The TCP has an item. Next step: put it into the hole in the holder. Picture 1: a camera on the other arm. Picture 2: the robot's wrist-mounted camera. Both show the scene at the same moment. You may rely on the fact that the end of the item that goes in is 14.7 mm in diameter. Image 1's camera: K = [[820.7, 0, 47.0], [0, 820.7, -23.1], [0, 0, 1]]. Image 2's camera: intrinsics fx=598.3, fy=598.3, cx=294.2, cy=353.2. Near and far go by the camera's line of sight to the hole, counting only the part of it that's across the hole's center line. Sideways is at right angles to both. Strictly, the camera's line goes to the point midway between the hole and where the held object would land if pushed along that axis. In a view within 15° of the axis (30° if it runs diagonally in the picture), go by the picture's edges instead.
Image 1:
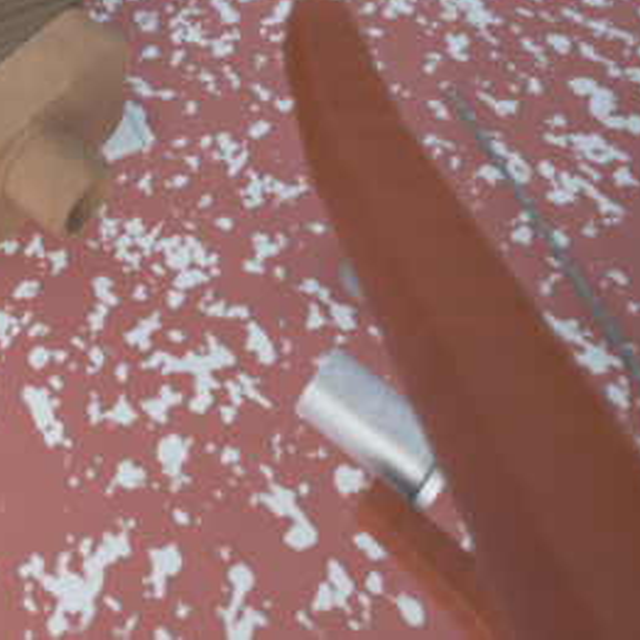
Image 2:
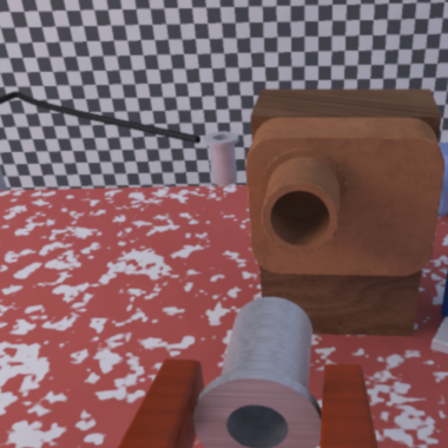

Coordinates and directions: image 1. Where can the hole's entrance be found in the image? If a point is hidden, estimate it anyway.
(88, 205)

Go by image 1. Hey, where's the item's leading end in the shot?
(314, 377)

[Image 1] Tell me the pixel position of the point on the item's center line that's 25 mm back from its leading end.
(436, 473)

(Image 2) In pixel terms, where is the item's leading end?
(272, 330)

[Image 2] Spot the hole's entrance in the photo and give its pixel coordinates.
(300, 219)

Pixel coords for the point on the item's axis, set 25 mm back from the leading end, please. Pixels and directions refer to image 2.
(257, 425)

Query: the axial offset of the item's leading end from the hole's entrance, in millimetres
60.0 mm

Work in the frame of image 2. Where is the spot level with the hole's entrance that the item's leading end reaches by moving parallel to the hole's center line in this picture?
(294, 197)

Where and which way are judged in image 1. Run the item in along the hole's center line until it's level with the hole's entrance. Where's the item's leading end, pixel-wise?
(85, 195)

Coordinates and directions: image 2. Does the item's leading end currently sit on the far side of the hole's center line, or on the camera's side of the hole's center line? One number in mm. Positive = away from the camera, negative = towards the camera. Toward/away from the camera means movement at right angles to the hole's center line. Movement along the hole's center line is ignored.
-5.9

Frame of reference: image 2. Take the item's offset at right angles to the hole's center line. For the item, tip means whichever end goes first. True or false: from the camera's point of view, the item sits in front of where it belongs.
True
